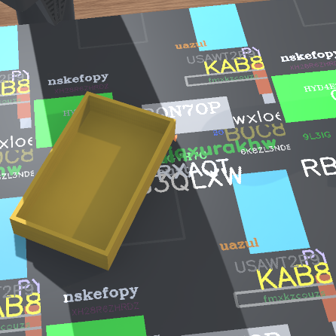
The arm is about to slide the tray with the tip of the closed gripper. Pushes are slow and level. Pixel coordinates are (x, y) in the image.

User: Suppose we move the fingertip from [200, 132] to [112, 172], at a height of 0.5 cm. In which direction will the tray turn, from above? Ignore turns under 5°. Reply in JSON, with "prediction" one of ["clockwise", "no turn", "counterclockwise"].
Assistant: {"prediction": "counterclockwise"}
